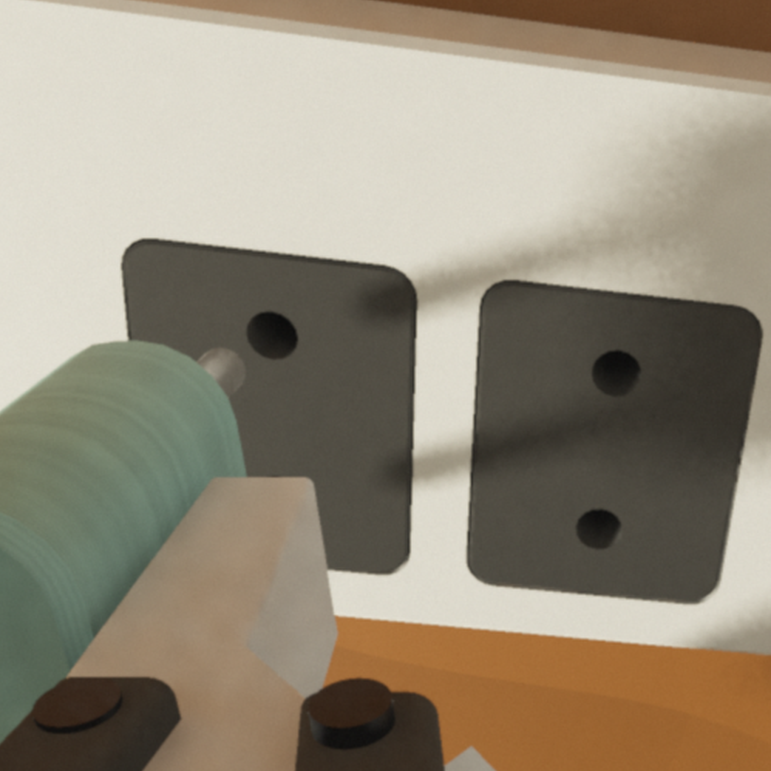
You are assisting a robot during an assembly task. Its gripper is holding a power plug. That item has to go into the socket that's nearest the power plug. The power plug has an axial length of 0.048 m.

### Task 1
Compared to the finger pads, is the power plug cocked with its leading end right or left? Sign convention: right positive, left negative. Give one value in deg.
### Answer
2
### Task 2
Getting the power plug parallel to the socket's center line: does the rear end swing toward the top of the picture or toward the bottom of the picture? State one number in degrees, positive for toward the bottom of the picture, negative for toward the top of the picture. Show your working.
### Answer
Leading end at [242, 454]
30 mm back along its center line: [115, 609]
If it were straight, that would be at [139, 612]
The difference has a component of 3.1 px toward the top of the picture
At about 10.67 px/mm, that's 3.1 / 10.67 = 0.3 mm
Its rear end leans asin(0.3 / 30) = 1° that way, so its leading end points toward the bottom of the picture
So: 1
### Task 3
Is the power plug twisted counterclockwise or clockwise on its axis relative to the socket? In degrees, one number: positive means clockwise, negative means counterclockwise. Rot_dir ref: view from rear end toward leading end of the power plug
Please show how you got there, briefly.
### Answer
Across its leading end, its midline runs from [222, 453] to [262, 454]
Matched to the socket, that would run from [221, 451] to [262, 456]
So it's rolled about 7° counterclockwise
So: -7
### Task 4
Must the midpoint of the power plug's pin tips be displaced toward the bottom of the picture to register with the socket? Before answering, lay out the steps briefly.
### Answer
Leading end at [242, 454], socket at [275, 419]
Gap along the axis ≈ 7.2 mm
Pushed straight in, it lands at [260, 425]
Its miss has a component of 5.9 px toward the bottom of the picture
Scale that way ≈ 8.65 px/mm
Offset = 5.9 / 8.65 = 0.7 mm
So: No
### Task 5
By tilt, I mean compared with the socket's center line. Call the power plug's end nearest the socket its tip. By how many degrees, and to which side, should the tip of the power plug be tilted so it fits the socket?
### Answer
4° to the left
